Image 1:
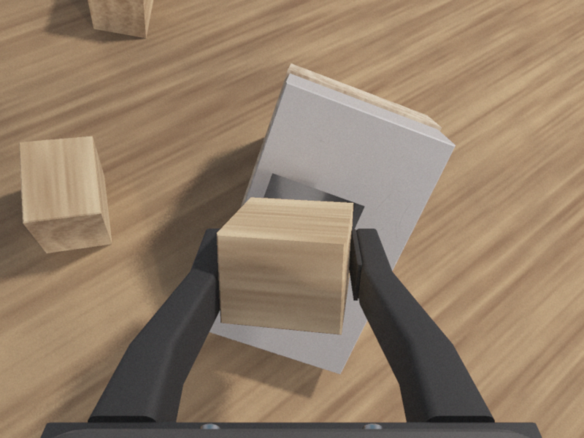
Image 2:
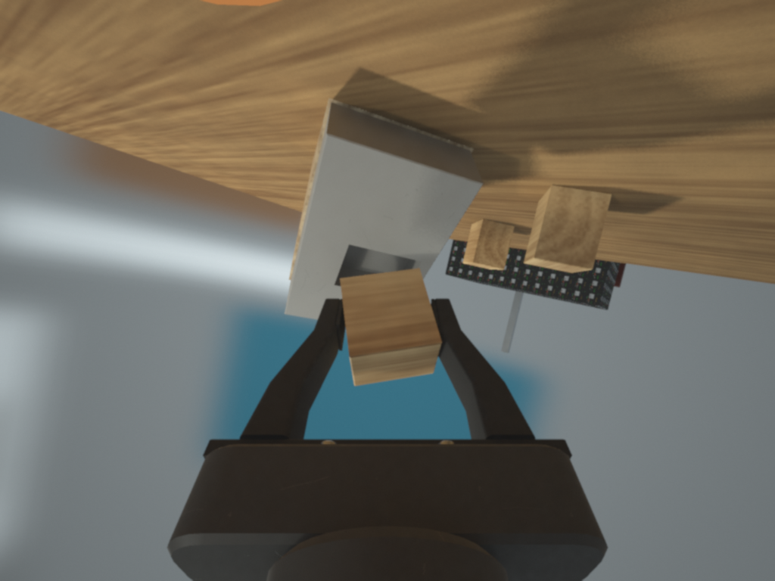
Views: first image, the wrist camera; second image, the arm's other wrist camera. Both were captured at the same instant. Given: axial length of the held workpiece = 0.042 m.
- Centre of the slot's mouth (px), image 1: (305, 223)
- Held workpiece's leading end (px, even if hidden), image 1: (300, 238)
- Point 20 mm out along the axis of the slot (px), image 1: (304, 244)
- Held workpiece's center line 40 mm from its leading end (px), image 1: (280, 283)
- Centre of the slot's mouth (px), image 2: (376, 273)
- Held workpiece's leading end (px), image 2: (380, 291)
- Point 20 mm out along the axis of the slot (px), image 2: (377, 302)
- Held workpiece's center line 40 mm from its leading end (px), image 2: (394, 363)
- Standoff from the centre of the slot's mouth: 13.1 mm
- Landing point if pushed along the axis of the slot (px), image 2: (379, 272)
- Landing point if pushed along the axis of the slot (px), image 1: (301, 224)

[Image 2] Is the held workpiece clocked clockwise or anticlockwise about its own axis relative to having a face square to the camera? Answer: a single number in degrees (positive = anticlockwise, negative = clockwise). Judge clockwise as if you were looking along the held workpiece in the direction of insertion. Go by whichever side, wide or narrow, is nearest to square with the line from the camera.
-6

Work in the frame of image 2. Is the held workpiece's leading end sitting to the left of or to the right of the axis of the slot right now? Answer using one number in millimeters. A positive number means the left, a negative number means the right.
-1.5

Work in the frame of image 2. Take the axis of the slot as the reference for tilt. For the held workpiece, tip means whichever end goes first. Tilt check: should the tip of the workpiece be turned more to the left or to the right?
right

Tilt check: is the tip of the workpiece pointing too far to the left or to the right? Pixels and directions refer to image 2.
left

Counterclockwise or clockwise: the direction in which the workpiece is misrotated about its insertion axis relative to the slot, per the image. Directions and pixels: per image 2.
counterclockwise

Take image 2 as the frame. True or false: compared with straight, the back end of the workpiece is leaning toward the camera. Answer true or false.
false

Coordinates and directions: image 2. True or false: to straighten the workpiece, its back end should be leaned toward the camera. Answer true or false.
true
